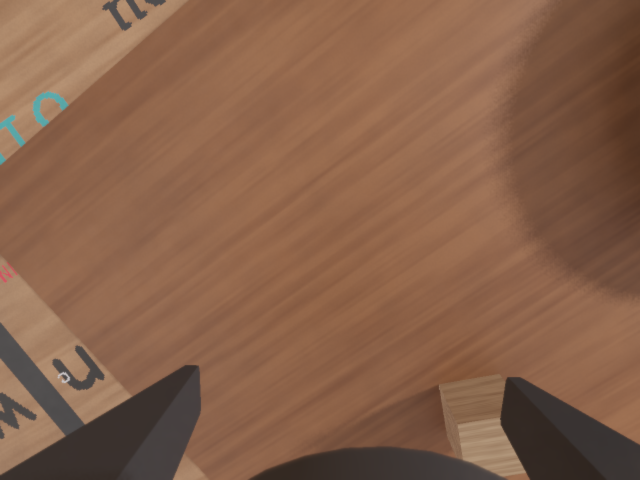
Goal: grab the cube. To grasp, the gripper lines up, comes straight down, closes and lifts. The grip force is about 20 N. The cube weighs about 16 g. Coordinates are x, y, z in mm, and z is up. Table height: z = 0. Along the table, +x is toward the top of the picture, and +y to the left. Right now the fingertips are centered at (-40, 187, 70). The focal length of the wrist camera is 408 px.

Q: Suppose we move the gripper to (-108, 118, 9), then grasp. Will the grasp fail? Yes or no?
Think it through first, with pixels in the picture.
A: Open fingertips: (384, 442) and (578, 449)
Their height above the table: 9 mm
Way in: clear.
The fingers overlap it by 21 mm from their tips.
Width at the pads: 31 mm
Once gripped, the pads press on it about 5° from head-on.
Weight: about 16 g
Center of mass: (483, 425), 13 mm horizontally from the middle of where it's gripped
The pads can hold that.
Answer: No
